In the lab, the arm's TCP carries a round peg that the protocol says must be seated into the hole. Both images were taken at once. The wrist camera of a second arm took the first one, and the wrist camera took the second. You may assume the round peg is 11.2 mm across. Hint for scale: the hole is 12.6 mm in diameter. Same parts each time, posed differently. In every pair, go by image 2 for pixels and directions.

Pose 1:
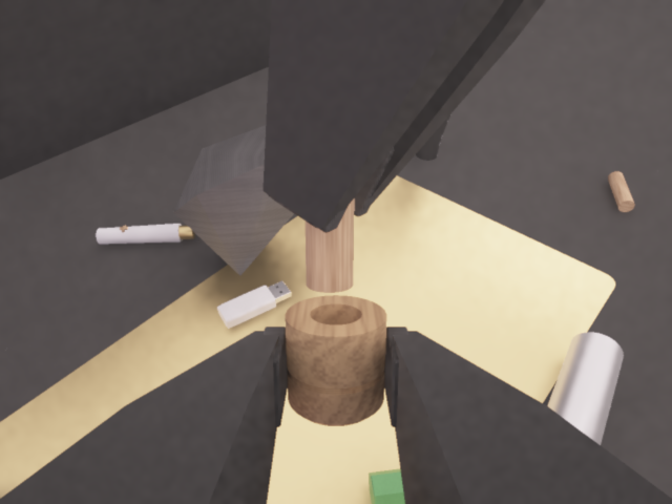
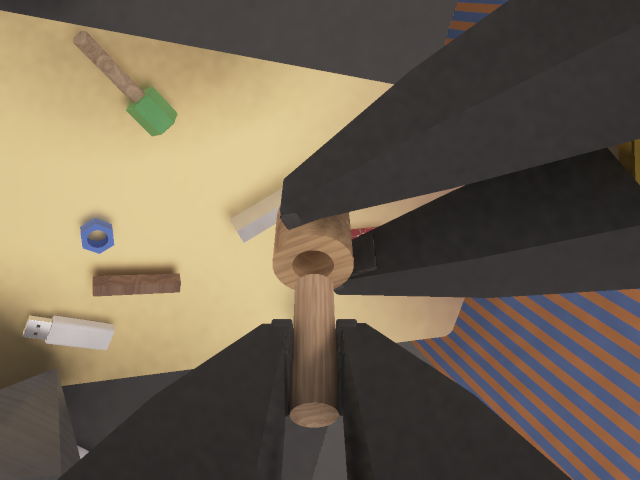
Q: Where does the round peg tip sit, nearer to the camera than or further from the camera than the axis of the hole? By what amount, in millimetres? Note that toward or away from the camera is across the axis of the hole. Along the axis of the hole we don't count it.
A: Further, 1.5 mm

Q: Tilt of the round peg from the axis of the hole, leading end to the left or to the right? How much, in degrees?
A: 0°

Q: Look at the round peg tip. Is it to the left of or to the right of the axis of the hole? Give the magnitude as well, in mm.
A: Right, 0.4 mm
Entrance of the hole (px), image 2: [313, 265]
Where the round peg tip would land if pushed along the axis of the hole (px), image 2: [314, 269]

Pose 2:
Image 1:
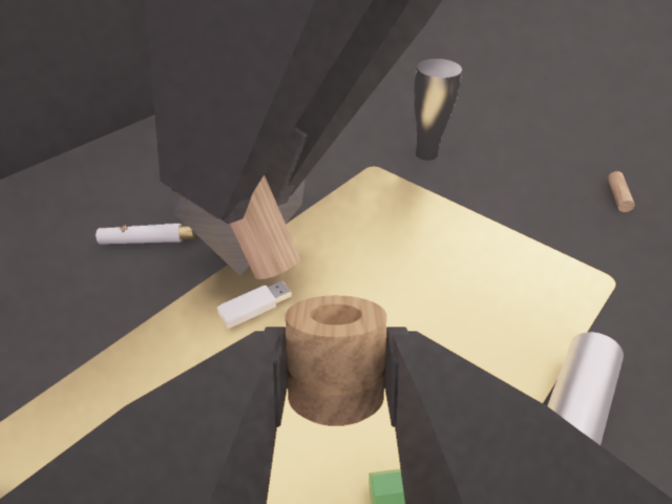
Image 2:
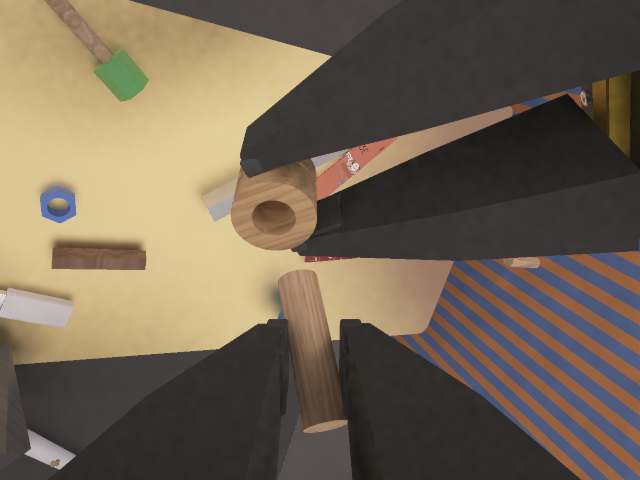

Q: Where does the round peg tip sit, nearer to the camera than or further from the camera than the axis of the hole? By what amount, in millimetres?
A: Further, 11.2 mm

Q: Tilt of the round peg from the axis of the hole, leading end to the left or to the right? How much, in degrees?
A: Left, 12°

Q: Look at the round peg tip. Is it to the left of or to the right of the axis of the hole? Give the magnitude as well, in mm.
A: Right, 7.8 mm
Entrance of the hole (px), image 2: [273, 218]
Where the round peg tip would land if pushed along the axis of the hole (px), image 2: [298, 249]

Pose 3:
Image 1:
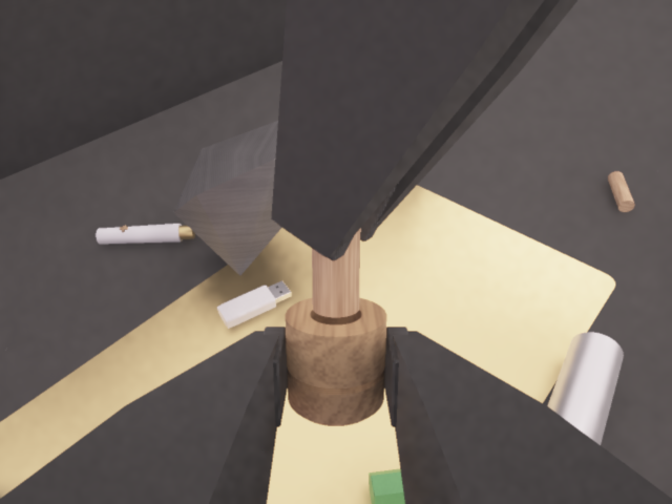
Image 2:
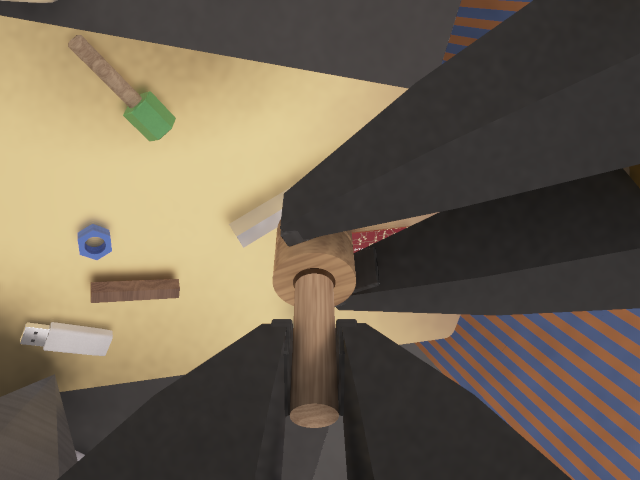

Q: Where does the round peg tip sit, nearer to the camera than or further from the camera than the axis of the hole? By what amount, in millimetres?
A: 0.0 mm

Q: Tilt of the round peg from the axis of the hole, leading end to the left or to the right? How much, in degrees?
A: 0°

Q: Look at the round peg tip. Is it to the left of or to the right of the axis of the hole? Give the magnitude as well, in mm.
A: 0.0 mm
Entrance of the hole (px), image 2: [314, 282]
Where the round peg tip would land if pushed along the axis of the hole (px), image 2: [314, 282]
